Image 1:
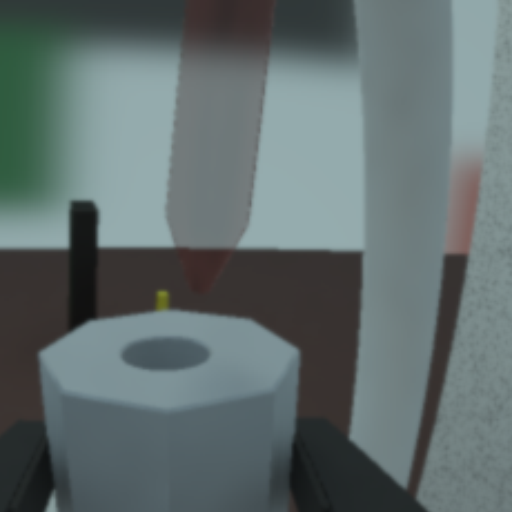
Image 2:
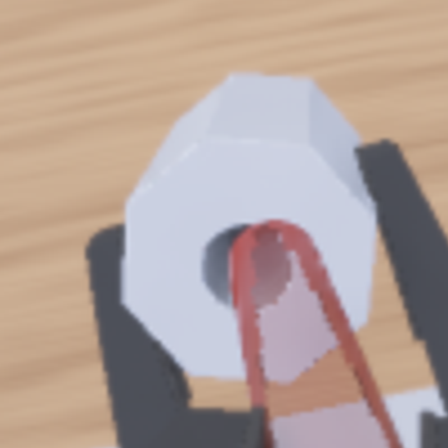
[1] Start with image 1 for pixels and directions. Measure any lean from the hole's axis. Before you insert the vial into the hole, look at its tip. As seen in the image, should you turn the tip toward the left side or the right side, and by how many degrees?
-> The right side, 6 degrees
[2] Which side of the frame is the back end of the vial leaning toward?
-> Right
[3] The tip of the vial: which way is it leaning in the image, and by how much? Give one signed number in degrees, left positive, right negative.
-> 6°
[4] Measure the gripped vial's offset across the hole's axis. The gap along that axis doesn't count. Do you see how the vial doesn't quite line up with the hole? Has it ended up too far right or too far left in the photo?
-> It's ended up too far right.
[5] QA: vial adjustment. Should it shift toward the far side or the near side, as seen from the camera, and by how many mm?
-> Near side, 6.1 mm
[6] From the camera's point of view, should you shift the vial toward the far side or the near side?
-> The near side
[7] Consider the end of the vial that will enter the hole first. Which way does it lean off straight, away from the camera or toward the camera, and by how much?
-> Away from the camera, 2°
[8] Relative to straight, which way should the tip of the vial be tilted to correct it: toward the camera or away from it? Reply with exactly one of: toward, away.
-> toward
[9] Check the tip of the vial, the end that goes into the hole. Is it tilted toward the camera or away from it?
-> Away from it
